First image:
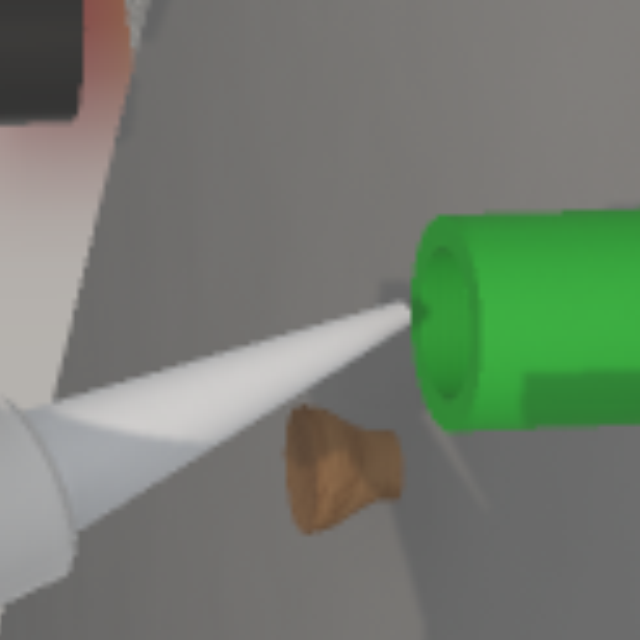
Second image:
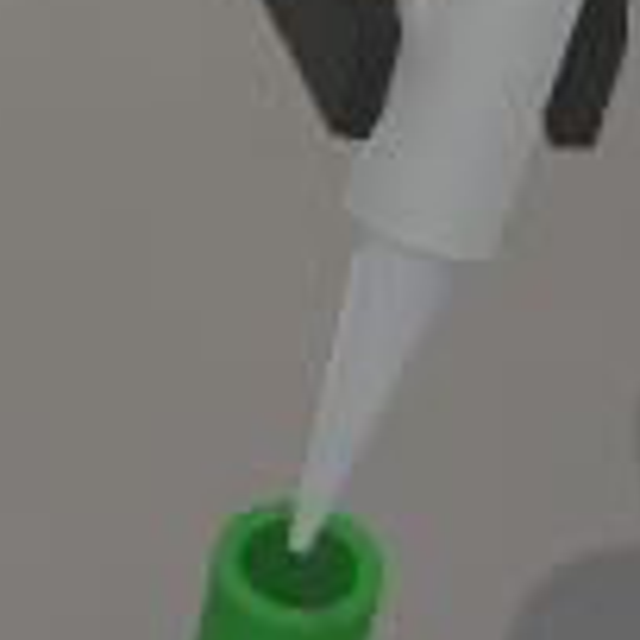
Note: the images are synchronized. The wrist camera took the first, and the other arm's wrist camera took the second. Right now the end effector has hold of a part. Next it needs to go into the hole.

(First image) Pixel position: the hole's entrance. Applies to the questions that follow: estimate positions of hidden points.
(444, 323)

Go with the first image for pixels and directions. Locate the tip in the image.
(404, 313)

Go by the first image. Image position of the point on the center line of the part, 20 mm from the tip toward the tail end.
(190, 408)

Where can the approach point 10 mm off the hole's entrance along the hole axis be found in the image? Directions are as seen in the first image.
(320, 328)

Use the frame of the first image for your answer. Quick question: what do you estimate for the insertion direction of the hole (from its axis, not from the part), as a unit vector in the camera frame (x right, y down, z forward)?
[1.00, -0.04, 0.08]

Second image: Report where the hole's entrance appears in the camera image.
(299, 564)

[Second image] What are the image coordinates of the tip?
(297, 547)

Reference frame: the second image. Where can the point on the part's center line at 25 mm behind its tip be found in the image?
(383, 319)

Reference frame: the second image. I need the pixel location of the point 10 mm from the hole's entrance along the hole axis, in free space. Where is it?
(316, 494)

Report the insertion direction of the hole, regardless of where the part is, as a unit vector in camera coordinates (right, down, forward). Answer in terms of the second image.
[-0.11, 0.87, 0.49]

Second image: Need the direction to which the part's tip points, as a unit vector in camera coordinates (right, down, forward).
[-0.30, 0.94, 0.14]

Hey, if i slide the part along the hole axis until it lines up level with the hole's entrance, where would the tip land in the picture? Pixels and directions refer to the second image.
(292, 569)

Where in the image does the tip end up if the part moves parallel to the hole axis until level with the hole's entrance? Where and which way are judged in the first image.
(442, 311)

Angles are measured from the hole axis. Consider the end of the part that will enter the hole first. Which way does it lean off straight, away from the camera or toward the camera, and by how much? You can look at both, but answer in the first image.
Away from the camera, 14°

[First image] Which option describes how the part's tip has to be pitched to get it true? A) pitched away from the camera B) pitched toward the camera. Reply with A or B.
B

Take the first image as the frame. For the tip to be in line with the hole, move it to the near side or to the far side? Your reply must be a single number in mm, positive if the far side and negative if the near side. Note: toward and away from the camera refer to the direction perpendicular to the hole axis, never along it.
0

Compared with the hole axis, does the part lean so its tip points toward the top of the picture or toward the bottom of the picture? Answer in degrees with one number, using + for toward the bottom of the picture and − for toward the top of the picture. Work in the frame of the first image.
-19

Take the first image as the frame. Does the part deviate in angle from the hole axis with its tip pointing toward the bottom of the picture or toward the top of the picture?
Up

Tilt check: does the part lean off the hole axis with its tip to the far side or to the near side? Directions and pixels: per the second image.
Near side

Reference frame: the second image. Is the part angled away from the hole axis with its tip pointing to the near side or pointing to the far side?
Near side
